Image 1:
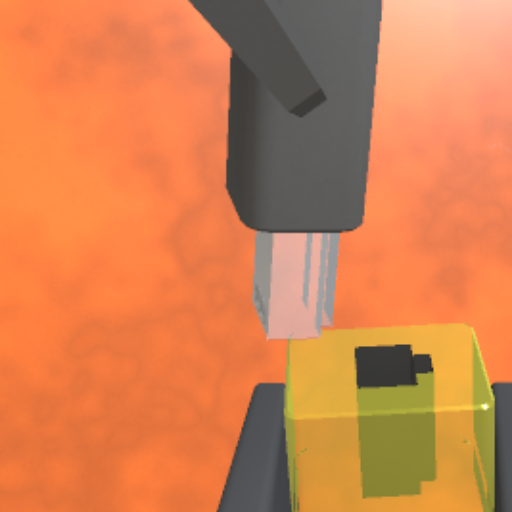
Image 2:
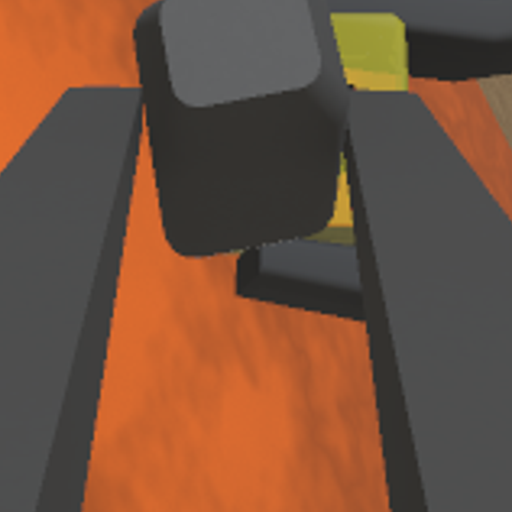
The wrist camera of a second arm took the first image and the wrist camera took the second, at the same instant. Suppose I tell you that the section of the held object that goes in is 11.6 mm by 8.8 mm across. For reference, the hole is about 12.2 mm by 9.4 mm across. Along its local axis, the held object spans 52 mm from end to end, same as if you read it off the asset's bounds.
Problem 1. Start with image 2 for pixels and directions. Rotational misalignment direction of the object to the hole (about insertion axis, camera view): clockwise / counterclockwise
counterclockwise

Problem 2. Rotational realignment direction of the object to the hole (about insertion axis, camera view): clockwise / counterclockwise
clockwise

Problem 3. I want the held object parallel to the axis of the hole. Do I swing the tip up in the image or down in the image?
up

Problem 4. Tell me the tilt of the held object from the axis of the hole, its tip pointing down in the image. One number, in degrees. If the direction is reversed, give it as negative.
7
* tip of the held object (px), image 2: (242, 219)
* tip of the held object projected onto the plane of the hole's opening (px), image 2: (243, 225)
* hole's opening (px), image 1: (385, 365)
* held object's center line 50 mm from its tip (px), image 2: (239, 45)

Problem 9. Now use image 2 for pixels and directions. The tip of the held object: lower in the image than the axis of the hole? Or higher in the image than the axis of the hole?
lower

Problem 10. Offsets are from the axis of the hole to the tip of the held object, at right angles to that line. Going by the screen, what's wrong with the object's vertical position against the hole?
It's low
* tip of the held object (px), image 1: (285, 320)
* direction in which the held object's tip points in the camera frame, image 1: [-0.10, 0.89, 0.44]
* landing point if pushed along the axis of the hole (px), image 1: (287, 347)
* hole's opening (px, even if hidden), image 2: (304, 115)

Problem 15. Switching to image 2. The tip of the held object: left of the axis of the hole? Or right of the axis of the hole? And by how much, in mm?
left, 7.4 mm

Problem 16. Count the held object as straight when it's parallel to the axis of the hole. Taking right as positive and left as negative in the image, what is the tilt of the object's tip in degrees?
-2°

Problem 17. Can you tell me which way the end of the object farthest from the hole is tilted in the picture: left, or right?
Right
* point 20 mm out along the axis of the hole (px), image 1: (379, 209)
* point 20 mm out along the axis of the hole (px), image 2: (303, 73)
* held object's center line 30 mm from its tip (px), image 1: (300, 85)
